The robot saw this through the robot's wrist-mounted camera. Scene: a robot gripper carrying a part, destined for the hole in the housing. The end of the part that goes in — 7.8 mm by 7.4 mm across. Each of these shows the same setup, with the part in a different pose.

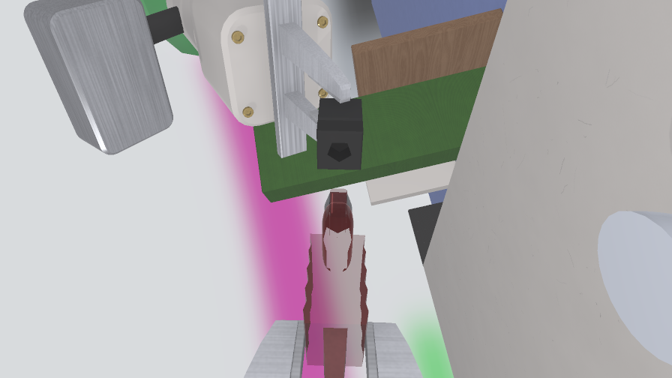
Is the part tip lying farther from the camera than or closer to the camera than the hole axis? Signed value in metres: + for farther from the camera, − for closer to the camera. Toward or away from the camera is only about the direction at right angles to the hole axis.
0.0000

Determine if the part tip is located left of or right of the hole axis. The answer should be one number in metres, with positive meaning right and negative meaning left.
0.0000
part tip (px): (338, 200)
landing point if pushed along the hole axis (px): (339, 151)

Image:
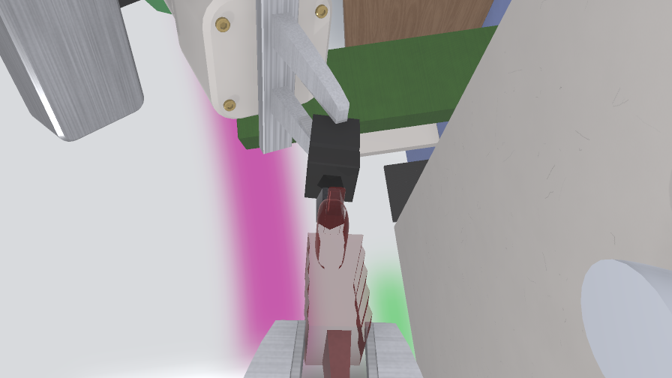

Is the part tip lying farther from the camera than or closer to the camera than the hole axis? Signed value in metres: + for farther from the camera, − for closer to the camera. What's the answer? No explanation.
-0.0014
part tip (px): (330, 196)
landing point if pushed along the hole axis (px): (331, 180)
